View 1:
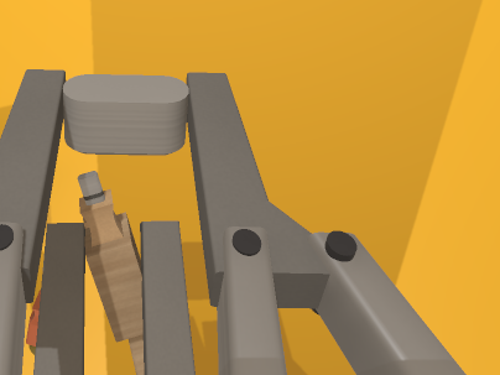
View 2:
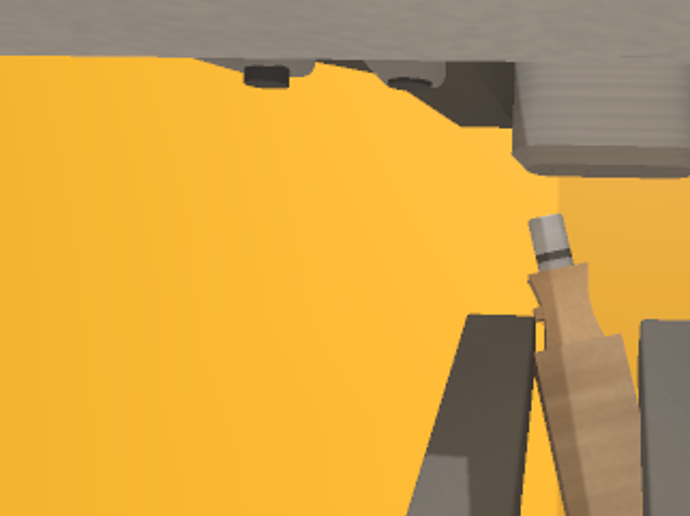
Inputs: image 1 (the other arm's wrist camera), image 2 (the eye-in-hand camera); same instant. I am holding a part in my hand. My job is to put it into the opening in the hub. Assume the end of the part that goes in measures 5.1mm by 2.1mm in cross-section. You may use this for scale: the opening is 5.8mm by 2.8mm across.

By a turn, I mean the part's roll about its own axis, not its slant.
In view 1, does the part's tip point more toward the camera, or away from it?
toward
